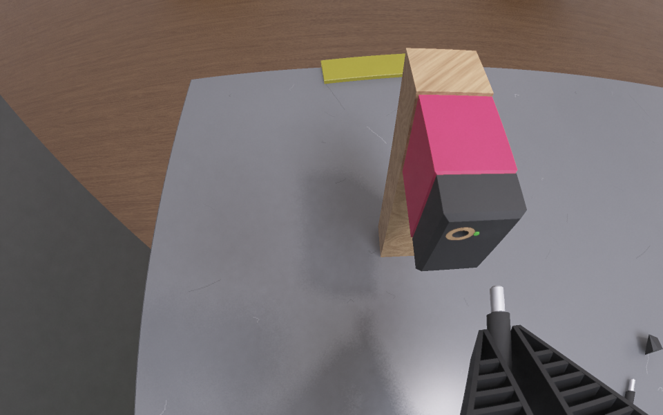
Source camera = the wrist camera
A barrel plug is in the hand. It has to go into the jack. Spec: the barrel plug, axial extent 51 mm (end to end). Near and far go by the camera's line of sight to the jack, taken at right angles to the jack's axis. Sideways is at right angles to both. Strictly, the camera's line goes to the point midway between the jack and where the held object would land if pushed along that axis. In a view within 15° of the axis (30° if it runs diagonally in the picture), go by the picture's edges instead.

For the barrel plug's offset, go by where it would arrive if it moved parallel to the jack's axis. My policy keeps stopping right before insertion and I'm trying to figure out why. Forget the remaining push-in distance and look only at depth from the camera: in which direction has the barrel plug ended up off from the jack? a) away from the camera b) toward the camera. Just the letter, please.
a
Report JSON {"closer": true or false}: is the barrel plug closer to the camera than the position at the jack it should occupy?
{"closer": false}
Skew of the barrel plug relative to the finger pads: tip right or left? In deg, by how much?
6° right
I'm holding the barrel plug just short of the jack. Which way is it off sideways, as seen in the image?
Right.
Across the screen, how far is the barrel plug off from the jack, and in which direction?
9.5 mm to the right
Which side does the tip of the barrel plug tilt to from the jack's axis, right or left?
Right
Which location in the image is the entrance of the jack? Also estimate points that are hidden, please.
(460, 234)
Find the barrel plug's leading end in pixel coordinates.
(496, 286)
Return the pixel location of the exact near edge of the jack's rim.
(459, 230)
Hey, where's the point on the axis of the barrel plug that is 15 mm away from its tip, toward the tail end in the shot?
(498, 325)
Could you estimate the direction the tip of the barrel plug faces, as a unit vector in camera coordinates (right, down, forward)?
[0.10, -0.85, 0.51]
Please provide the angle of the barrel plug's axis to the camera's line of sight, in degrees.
72
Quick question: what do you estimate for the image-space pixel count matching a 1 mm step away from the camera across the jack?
1.1
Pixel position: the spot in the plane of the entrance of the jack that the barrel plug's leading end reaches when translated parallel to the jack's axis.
(490, 253)
